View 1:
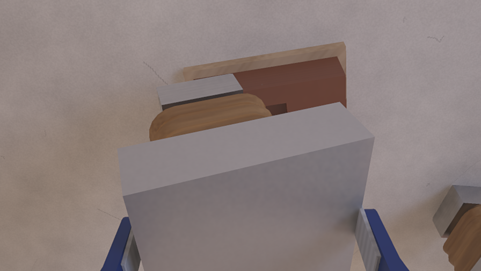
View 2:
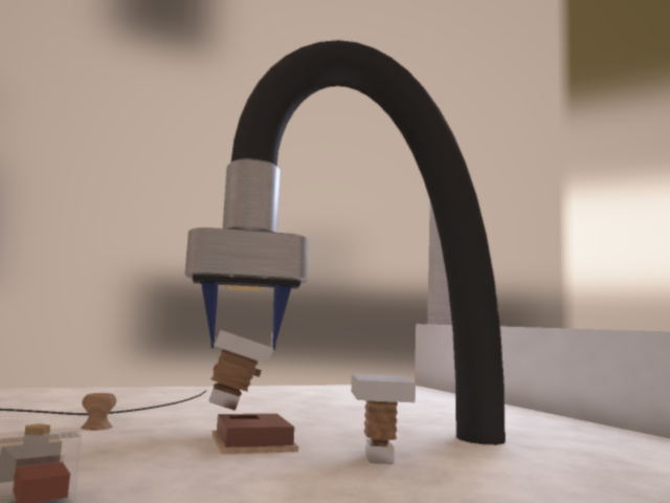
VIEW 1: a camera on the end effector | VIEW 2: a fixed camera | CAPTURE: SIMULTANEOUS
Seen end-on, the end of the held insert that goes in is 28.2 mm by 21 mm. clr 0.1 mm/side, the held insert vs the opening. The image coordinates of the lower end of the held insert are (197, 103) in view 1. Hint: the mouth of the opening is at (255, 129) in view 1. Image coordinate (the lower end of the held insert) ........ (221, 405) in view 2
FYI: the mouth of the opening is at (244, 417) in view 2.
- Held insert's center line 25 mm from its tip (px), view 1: (213, 140)
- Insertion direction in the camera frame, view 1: [-0.02, -0.61, 0.79]
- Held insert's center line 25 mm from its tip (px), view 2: (230, 381)
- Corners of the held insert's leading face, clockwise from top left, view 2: (209, 399), (234, 408), (234, 410), (208, 402)
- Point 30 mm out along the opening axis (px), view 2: (246, 385)
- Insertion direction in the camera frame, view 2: [-0.05, 0.99, -0.14]
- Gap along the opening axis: 0.0080 m
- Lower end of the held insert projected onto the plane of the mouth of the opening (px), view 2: (221, 413)
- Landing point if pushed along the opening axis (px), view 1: (198, 92)
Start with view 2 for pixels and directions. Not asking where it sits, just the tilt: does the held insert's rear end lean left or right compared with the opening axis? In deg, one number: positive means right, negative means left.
16
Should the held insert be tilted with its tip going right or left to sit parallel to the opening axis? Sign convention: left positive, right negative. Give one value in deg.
-16
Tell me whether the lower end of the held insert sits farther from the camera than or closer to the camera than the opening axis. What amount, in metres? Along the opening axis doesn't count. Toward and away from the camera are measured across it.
0.0182 m farther
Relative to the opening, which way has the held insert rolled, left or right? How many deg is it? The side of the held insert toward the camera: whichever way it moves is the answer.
8° left
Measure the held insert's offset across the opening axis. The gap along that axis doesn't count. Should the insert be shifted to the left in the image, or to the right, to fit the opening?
It should be shifted to the right.
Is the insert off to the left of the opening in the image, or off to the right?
It's off to the left.
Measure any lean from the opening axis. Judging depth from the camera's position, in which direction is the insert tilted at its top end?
Away from the camera's position
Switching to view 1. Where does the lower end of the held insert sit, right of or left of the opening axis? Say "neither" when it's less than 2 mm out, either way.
Left
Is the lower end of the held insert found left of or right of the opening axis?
Left
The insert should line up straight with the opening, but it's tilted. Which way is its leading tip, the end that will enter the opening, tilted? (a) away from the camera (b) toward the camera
a
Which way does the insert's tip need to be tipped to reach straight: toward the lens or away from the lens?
Toward the lens, by 3°.
